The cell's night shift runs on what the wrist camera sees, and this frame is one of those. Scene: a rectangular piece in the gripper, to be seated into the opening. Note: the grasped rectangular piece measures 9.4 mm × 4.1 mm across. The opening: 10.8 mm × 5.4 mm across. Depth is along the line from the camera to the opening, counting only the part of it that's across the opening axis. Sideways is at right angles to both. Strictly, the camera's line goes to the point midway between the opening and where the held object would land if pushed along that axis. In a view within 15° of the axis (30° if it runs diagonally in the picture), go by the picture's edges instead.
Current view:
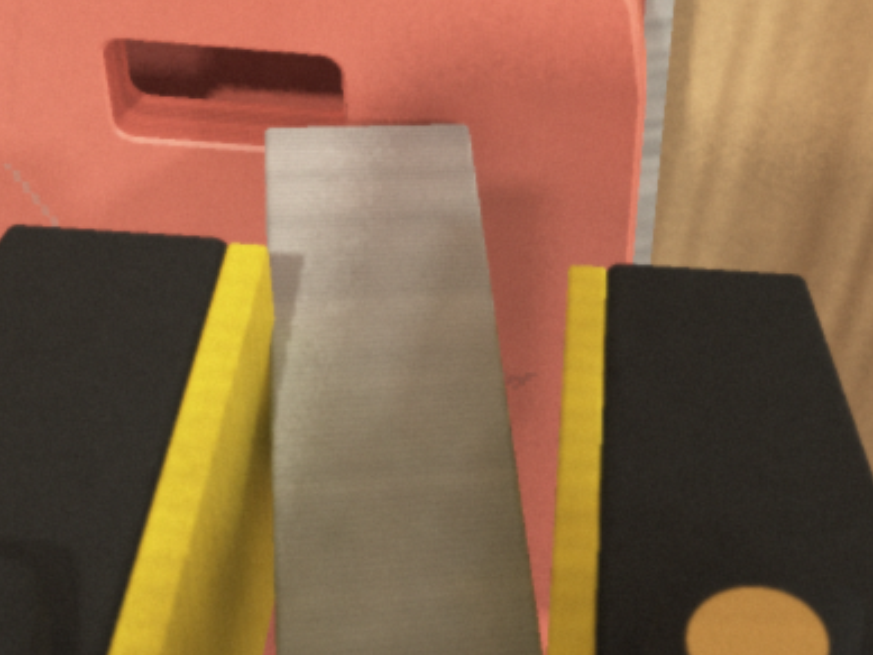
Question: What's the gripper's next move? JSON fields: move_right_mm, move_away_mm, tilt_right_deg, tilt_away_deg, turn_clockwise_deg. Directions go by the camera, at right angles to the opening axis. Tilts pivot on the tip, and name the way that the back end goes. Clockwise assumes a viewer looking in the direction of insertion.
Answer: {"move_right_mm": -6.9, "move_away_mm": -0.2, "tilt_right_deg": -10, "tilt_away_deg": -2, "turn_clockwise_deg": 0}
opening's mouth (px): [226, 99]
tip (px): [369, 154]
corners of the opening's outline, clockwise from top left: [99, 39], [340, 59], [345, 154], [114, 137]
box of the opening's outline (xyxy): [99, 39, 345, 154]
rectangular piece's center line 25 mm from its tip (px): [402, 559]
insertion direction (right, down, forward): [-0.09, -0.67, 0.74]
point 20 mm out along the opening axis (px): [135, 378]
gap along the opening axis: 1.0 mm
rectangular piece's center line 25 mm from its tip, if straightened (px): [291, 529]
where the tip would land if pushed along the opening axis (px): [371, 143]
